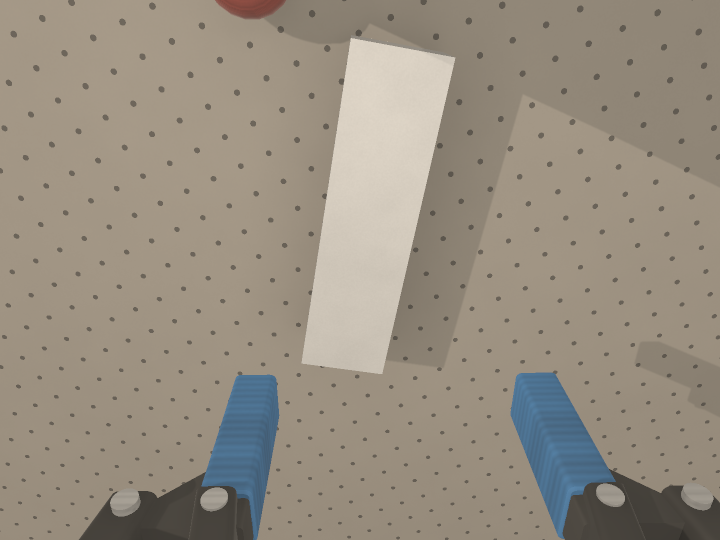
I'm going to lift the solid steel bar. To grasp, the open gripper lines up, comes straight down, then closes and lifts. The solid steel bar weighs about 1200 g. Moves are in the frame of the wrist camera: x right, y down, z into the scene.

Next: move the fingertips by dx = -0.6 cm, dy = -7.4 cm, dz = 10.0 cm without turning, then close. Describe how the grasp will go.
It swings in the fingers, since they grip too far from its center of mass.

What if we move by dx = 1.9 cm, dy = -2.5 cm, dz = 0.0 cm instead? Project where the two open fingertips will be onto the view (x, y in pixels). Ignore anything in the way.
(357, 293) and (591, 291)

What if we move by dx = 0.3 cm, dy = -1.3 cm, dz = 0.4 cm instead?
(293, 340) and (520, 339)

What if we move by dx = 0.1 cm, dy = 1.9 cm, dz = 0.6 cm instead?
(284, 468) and (508, 466)

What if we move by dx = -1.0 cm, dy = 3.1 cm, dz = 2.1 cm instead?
(252, 490) and (454, 488)
